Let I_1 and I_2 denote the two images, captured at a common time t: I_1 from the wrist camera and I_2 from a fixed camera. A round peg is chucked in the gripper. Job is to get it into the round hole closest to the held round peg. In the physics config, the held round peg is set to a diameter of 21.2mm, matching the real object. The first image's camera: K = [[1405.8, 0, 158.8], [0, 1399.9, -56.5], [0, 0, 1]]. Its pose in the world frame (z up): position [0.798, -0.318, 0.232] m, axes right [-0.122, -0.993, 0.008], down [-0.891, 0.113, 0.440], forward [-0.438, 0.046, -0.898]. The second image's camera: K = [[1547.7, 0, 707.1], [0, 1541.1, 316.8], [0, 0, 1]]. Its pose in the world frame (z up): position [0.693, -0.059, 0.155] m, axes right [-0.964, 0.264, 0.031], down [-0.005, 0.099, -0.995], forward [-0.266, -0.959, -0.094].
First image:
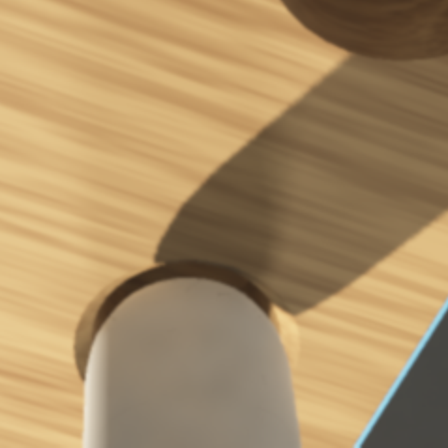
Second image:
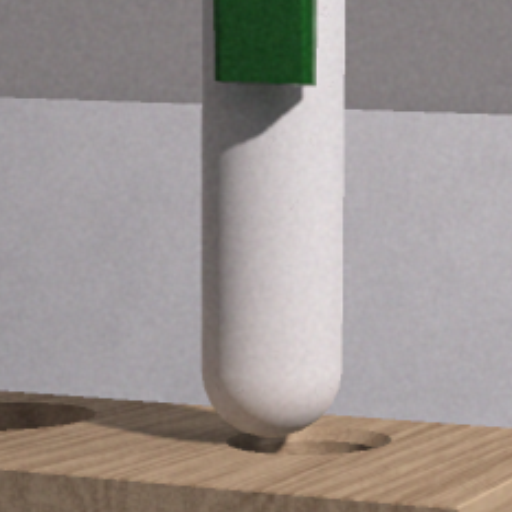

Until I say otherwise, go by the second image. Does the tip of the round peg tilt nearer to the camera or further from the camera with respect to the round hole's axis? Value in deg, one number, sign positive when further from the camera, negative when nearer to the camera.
-1
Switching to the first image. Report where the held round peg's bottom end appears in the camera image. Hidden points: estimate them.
(184, 314)
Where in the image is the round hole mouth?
(186, 349)
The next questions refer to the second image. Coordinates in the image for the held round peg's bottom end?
(272, 435)
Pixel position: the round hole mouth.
(310, 440)
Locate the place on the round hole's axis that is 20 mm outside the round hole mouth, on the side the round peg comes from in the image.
(310, 314)
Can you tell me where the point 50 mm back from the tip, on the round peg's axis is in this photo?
(273, 115)
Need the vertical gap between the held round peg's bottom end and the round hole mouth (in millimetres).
0.8 mm
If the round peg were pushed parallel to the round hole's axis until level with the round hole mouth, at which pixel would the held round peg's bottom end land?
(272, 440)
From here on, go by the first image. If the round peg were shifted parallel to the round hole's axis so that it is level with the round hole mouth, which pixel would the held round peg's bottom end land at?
(184, 309)
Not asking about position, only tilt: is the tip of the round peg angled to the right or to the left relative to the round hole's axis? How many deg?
Left, 1 degree
